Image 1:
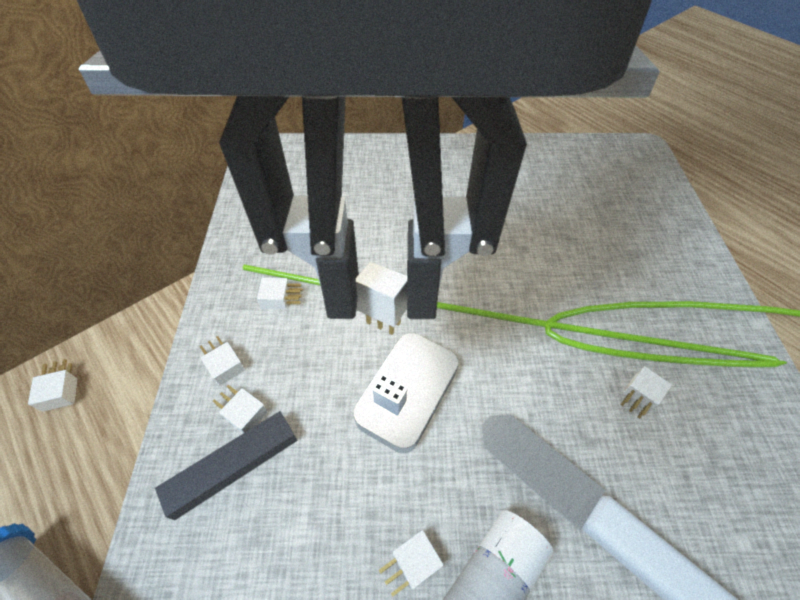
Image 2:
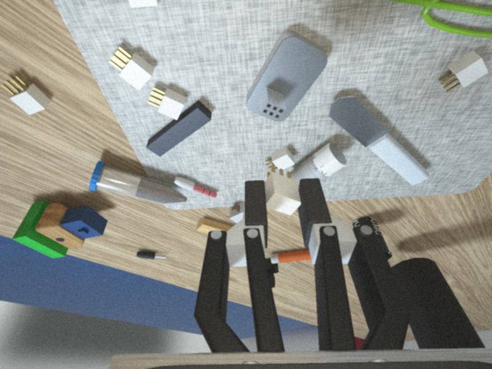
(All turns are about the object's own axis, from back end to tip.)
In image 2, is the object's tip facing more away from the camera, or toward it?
away
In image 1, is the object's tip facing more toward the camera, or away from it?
away
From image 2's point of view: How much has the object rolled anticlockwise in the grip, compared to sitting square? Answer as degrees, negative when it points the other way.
-28
